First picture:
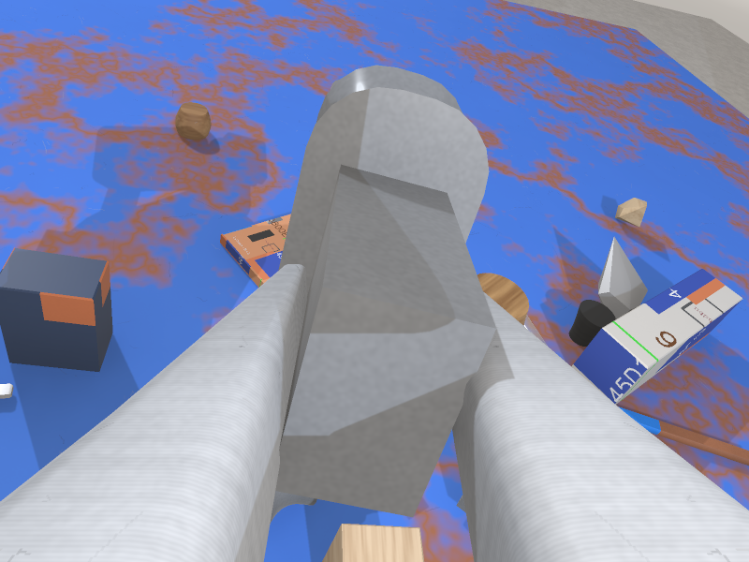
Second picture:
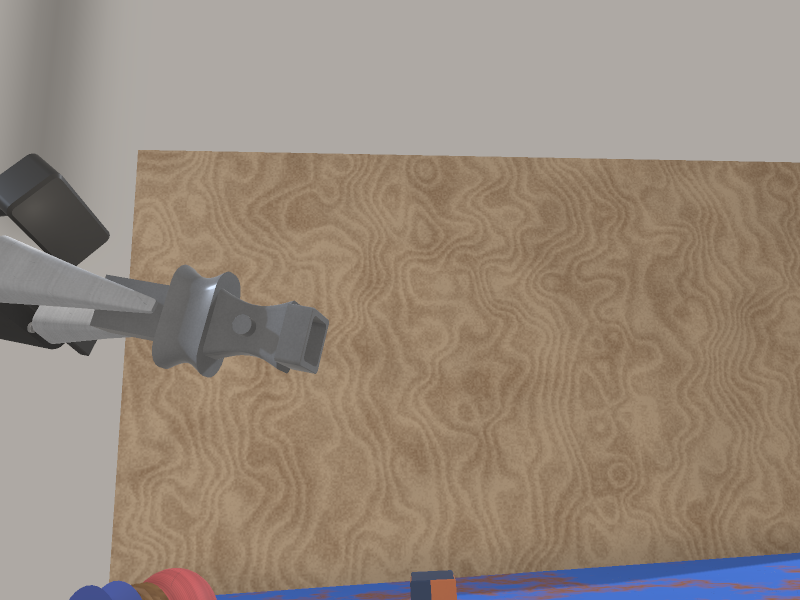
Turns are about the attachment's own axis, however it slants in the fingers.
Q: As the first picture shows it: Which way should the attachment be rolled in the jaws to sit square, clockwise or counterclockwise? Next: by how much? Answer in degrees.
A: counterclockwise, 15 deg
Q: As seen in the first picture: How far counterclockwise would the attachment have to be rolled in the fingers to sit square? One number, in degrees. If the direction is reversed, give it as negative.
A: +15
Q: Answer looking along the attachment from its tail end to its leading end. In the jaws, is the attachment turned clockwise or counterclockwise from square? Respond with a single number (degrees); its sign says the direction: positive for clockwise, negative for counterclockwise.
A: +15
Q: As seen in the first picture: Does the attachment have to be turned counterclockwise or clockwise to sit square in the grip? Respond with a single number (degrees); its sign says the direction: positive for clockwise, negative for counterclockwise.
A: -15
